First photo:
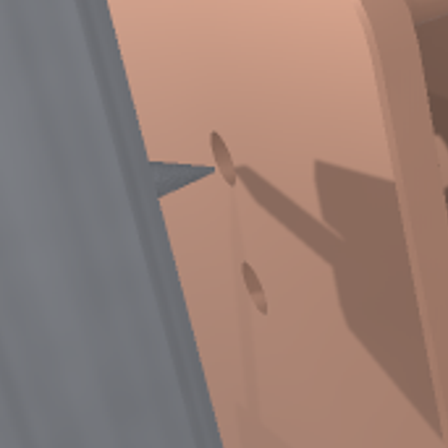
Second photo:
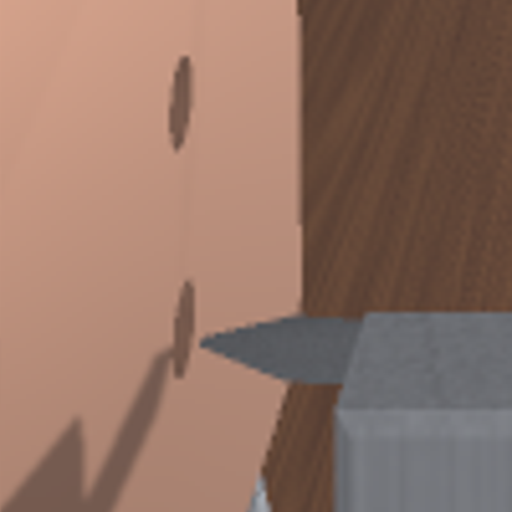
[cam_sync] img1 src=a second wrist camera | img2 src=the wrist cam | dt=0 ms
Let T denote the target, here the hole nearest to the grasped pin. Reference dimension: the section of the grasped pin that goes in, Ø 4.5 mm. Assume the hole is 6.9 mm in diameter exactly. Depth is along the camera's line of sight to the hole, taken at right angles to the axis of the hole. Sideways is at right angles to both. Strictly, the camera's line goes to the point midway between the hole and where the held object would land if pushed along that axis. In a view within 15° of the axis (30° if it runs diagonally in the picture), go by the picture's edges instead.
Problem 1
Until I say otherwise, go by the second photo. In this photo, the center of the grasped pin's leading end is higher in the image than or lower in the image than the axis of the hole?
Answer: Lower
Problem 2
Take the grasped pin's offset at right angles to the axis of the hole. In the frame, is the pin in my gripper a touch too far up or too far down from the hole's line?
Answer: down
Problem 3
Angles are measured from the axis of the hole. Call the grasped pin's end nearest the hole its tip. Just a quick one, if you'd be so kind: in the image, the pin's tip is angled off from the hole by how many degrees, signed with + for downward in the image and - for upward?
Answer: -4°
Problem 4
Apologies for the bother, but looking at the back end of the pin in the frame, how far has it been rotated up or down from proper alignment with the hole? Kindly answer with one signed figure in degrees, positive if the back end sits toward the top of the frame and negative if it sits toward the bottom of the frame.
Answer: -4°
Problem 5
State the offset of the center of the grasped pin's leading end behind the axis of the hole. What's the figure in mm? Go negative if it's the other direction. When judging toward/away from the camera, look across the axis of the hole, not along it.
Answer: -1.8
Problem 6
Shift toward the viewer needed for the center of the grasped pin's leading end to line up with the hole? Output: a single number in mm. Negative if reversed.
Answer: -1.8
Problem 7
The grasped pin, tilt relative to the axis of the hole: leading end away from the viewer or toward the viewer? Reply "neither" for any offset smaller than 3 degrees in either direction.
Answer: Toward
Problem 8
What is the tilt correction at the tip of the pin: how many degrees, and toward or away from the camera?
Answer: 7° away from the camera
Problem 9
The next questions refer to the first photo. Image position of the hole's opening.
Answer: (222,158)
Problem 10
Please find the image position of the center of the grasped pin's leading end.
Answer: (214,169)
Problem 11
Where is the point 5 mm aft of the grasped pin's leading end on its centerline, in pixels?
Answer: (170,177)
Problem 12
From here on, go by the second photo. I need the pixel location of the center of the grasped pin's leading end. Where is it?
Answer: (201,342)
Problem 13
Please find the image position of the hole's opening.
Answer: (184,328)
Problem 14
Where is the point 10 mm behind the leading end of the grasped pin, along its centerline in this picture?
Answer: (330,350)
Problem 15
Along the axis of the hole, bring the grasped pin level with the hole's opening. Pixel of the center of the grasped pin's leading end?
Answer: (177,342)
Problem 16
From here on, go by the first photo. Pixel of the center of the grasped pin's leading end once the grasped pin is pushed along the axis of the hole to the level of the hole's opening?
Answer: (229,164)
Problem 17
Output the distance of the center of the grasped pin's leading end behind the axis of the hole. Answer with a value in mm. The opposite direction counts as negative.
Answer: -1.8
